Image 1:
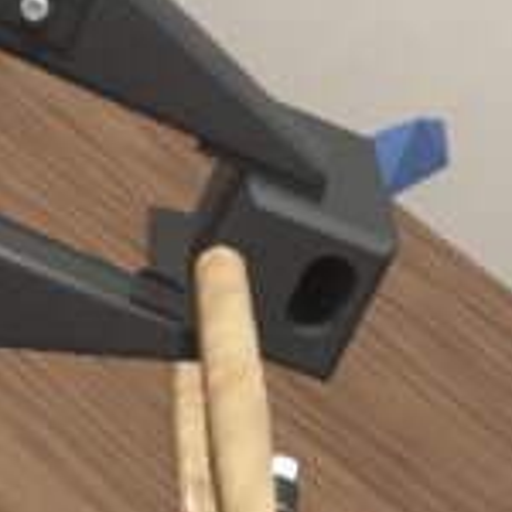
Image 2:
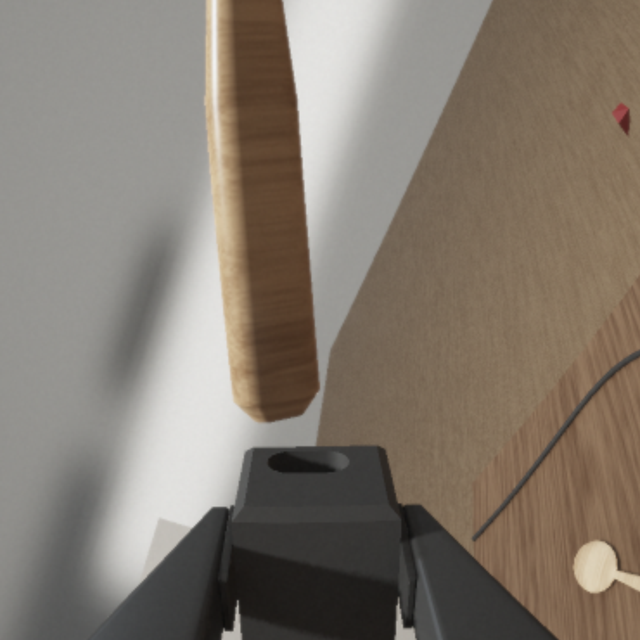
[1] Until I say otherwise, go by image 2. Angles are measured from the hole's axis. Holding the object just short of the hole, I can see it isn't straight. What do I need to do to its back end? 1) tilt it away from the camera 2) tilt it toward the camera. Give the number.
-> 2
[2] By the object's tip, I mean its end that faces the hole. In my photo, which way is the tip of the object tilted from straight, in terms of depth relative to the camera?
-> Toward the camera
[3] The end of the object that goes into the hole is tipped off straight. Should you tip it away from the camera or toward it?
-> away
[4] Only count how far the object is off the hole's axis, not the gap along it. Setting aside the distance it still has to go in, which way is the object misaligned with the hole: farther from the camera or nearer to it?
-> Nearer
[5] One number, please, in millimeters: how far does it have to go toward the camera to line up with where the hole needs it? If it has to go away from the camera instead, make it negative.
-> -21.8 mm
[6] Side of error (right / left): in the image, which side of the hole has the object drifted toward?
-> Left
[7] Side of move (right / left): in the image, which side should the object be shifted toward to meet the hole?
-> Right
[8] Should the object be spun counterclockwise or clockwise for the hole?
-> Clockwise
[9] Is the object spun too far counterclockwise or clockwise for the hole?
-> Counterclockwise
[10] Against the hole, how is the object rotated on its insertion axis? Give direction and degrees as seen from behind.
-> Anticlockwise 24°
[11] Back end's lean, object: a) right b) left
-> b
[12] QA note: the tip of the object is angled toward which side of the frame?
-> Right
